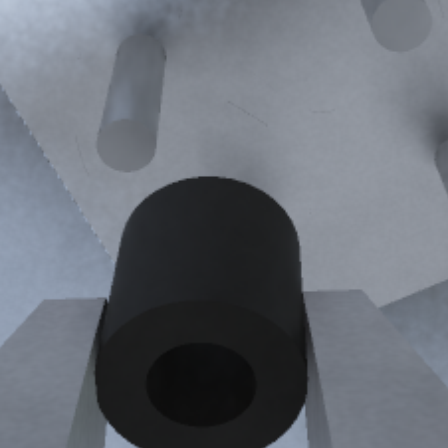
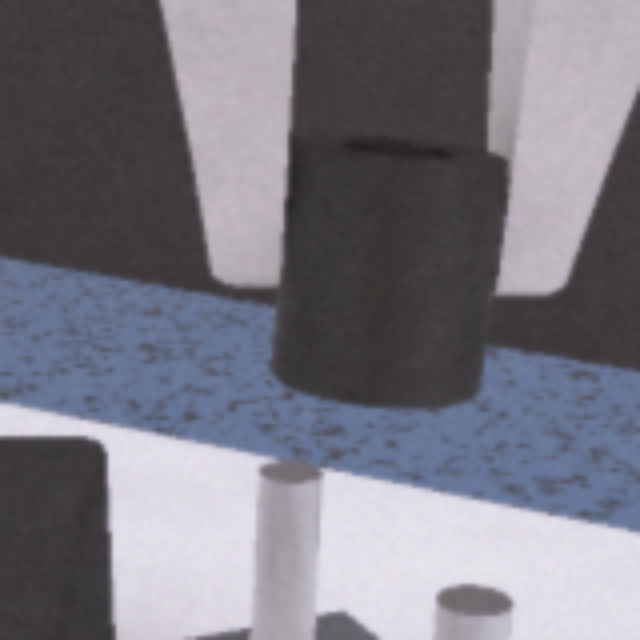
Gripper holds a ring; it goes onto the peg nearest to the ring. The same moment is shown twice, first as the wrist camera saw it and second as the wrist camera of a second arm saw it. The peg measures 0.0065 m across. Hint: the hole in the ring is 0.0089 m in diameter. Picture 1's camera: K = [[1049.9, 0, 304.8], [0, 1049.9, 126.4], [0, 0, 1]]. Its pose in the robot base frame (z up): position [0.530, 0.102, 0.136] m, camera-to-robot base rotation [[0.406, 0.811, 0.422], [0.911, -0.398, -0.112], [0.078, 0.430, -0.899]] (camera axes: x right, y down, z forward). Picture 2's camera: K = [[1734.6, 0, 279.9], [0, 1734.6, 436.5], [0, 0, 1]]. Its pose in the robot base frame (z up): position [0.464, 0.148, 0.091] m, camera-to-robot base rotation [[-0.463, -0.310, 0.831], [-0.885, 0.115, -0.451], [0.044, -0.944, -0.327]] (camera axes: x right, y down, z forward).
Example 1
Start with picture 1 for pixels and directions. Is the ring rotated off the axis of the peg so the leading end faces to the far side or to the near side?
near side
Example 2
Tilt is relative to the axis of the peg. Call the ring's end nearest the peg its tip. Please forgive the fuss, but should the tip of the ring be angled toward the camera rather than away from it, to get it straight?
No
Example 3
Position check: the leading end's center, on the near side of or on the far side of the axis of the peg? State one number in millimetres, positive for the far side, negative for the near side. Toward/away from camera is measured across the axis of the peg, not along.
1.4
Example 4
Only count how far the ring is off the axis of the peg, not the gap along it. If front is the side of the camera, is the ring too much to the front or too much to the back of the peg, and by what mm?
Too much to the back, 1.4 mm.
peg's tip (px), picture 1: (126, 145)
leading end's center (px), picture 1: (210, 251)
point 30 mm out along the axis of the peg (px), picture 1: (99, 305)
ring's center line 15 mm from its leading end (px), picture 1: (203, 355)
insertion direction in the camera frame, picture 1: [-0.08, -0.43, 0.90]
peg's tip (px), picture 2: (474, 600)
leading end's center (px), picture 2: (375, 381)
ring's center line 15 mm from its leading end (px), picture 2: (393, 197)
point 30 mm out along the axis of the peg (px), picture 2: (506, 247)
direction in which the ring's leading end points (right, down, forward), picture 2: [-0.08, 0.96, 0.28]
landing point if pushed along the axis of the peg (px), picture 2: (362, 585)
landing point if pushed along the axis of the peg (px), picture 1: (211, 164)
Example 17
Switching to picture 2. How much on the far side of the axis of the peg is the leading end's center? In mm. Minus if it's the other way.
1.1
